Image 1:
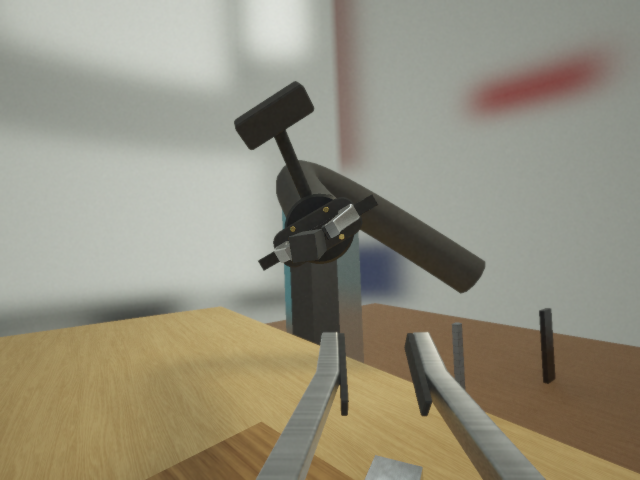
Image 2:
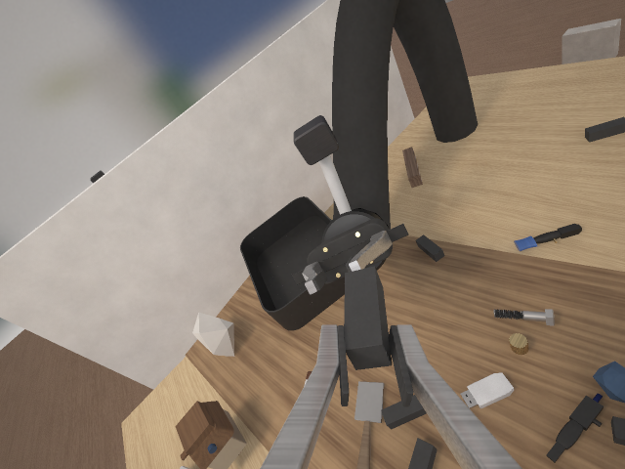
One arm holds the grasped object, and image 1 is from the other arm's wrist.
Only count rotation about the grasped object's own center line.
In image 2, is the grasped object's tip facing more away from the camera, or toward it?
Away
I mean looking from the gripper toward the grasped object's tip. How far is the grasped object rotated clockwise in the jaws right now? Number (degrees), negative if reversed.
-21
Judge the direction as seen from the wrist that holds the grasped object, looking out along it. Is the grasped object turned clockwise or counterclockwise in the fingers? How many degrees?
Counterclockwise, 21 degrees
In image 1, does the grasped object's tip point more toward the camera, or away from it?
Toward
